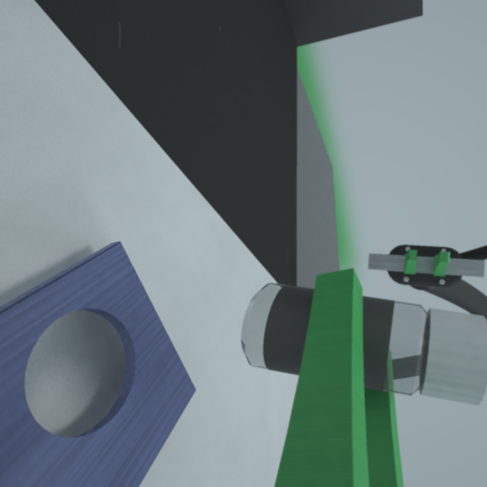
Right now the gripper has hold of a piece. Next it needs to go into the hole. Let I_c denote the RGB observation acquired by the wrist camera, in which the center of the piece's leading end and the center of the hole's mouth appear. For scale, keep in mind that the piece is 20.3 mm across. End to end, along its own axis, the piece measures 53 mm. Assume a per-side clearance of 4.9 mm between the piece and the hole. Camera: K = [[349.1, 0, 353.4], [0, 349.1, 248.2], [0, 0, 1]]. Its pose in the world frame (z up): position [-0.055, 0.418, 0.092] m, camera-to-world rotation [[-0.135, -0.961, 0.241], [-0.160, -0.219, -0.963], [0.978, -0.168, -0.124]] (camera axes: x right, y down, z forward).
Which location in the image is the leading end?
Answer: (256, 322)

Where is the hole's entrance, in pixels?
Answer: (89, 369)

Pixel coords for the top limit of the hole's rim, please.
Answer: (89, 308)

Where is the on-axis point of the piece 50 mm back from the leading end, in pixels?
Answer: (465, 356)

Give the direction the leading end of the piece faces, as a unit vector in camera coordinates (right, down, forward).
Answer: [-0.98, -0.12, 0.15]

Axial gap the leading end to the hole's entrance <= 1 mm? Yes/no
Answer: no

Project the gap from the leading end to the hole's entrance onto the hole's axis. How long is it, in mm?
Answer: 43 mm

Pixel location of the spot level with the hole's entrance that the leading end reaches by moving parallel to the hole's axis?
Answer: (101, 346)

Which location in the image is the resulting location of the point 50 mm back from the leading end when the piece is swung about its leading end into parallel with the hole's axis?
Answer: (463, 291)

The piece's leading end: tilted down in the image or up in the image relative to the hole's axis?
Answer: up

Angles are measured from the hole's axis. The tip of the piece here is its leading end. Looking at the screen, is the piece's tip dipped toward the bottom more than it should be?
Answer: No

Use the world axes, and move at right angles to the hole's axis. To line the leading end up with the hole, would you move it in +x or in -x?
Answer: -x

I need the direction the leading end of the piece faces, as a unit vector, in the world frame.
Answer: [0.29, 0.04, -0.96]

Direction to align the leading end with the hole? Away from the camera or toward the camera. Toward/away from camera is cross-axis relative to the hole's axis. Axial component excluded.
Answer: toward

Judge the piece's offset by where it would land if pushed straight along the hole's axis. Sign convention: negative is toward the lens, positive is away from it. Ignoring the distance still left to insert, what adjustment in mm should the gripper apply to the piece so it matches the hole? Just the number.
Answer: -3

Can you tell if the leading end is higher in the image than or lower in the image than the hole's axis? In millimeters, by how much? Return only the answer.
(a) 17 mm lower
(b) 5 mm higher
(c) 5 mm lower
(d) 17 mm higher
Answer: b

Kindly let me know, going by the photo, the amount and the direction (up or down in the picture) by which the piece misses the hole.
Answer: Up, 5 mm

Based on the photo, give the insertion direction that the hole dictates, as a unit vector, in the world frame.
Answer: [0.00, 0.00, -1.00]
